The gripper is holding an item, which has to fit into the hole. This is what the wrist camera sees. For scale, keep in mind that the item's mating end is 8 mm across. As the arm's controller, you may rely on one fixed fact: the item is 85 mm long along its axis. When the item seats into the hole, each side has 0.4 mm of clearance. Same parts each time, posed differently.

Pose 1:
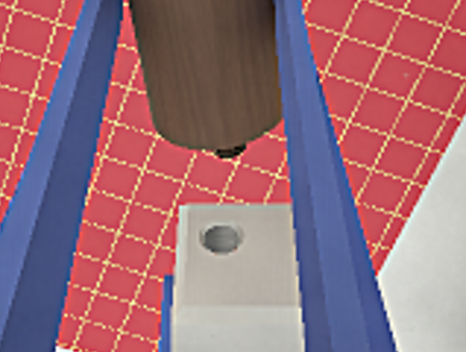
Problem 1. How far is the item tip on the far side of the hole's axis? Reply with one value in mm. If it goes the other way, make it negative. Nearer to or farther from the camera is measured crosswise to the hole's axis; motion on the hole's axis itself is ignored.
-4
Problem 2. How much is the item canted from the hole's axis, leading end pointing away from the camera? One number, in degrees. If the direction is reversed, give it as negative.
0
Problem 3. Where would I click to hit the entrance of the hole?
[221, 236]
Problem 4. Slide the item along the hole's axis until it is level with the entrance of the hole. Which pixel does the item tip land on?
[229, 248]

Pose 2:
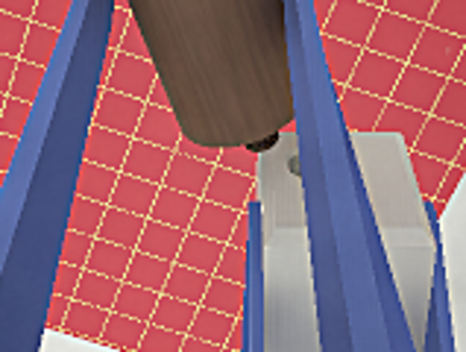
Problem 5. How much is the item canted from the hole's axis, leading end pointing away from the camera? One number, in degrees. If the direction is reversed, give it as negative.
3
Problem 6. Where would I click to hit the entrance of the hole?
[308, 162]
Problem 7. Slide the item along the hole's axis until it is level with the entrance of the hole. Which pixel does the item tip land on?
[262, 160]

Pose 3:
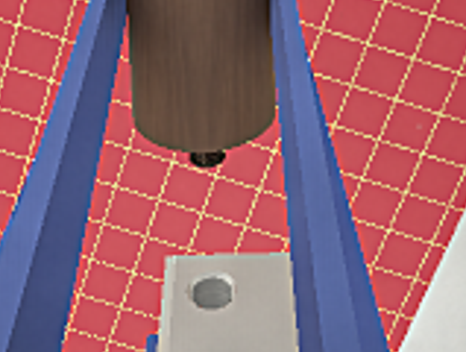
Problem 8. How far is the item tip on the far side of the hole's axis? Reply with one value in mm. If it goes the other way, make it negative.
11
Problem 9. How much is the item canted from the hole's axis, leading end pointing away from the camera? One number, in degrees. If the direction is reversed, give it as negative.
0
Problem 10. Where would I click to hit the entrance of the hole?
[211, 289]
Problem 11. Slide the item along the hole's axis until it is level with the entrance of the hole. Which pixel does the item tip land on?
[211, 250]

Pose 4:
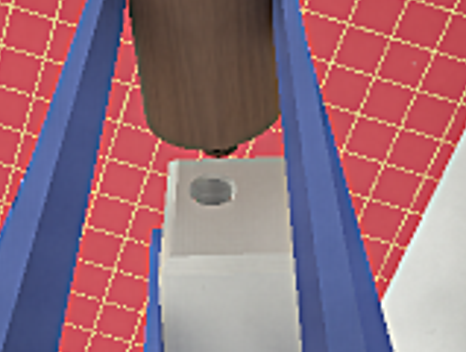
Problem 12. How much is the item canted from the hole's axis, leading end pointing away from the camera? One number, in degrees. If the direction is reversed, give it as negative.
2
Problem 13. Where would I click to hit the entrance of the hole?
[212, 188]
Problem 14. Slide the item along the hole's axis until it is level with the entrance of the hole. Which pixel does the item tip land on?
[222, 188]

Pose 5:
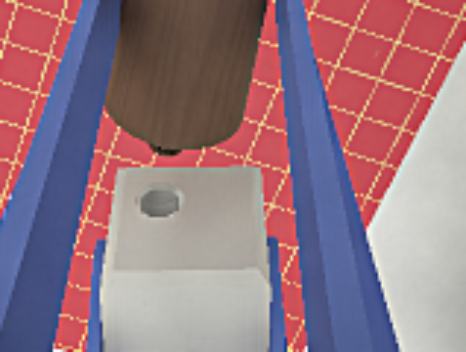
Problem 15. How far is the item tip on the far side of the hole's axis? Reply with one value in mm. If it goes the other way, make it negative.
3
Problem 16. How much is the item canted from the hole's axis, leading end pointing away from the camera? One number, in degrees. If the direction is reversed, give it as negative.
1
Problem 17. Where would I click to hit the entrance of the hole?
[159, 199]
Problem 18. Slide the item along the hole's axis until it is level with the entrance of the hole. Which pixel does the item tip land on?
[167, 190]

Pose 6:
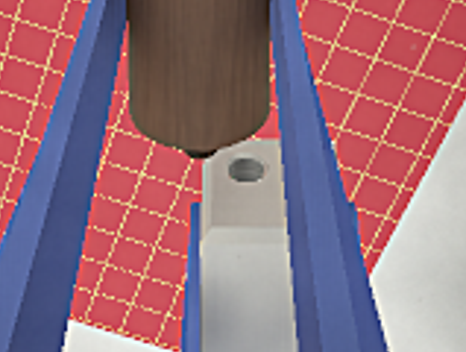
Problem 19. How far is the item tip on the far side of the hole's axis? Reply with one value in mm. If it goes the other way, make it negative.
-15
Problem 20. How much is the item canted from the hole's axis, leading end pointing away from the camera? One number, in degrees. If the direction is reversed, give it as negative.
0
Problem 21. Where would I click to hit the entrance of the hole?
[246, 167]
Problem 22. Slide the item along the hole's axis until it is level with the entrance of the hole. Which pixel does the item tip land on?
[201, 213]

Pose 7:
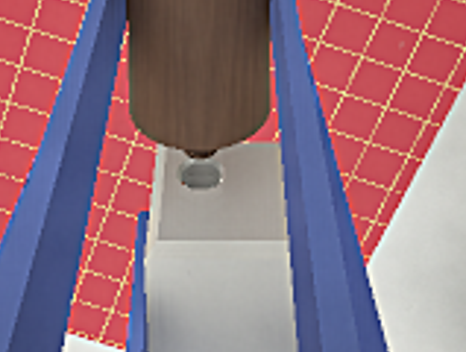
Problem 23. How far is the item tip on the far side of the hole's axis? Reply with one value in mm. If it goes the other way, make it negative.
0
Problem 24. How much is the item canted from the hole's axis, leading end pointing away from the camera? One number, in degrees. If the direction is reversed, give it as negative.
0
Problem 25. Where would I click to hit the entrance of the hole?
[201, 172]
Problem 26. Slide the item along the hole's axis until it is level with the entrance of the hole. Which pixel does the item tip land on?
[201, 172]

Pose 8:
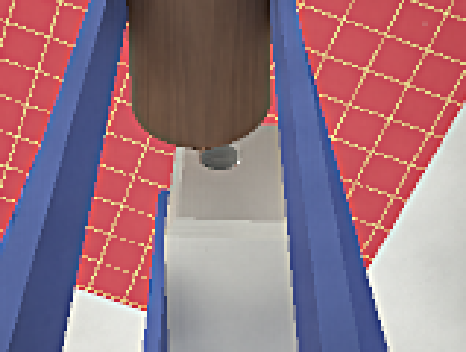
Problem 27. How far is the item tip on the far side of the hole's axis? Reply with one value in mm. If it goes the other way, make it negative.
-3
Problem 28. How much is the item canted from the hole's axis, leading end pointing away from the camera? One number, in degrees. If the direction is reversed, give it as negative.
2
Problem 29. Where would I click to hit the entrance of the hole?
[220, 153]
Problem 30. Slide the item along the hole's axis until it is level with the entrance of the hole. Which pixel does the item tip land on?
[202, 161]
